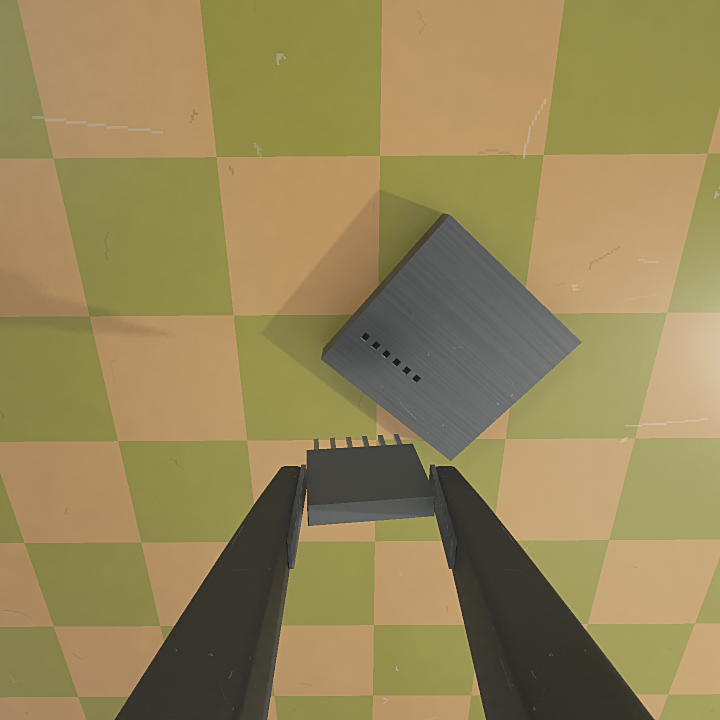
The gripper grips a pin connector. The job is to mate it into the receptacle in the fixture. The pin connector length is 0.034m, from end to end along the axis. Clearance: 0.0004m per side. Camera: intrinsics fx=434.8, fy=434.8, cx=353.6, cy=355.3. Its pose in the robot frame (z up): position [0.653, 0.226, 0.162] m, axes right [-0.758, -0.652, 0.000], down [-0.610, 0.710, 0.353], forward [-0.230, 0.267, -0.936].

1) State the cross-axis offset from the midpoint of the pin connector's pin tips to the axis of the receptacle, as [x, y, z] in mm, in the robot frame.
[0.2, -20.2, 0.0]
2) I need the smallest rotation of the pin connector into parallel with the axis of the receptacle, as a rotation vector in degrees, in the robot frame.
[-4, 5, 0]
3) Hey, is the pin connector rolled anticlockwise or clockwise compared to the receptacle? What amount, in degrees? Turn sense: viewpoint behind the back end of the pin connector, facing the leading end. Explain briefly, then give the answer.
Across its leading end, its midline runs from (313, 441) to (398, 436)
Matched to the receptacle, that would run from (323, 415) to (387, 460)
So it's rolled about 41° anticlockwise
Final answer: 41° anticlockwise
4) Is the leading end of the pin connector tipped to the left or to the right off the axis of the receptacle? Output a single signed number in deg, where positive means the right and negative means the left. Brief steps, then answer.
Leading end at (356, 438)
30 mm back along its center line: (370, 501)
If it were straight, that would be at (357, 501)
The difference has a component of 13.0 px to the right
At about 3.97 px/mm, that's 13.0 / 3.97 = 3.3 mm
Its back end leans asin(3.3 / 30) = 6° that way, so its leading end points to the left
Final answer: -6
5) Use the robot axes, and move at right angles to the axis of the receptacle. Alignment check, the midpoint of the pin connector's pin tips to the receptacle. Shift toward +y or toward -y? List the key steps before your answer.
Move to the right ≈ 14.7 mm, along [-0.68, -0.73, 0.00]
Move further from the camera ≈ -13.9 mm, along [-0.73, 0.68, 0.00]
y: 14.7 × -0.73 + -13.9 × 0.68 = -20.2 mm
Final answer: -y
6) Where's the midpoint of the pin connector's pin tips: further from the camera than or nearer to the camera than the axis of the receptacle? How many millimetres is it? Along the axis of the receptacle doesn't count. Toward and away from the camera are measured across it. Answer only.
13.9 mm further
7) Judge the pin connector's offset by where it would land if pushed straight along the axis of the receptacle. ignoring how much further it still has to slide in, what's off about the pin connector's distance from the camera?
it's too far
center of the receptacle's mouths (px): (391, 358)
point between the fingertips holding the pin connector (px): (367, 475)
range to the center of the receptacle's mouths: 16.1 cm
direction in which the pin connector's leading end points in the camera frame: [-0.11, -0.35, 0.93]
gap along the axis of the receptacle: 30.4 mm
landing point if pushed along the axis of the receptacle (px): (356, 396)
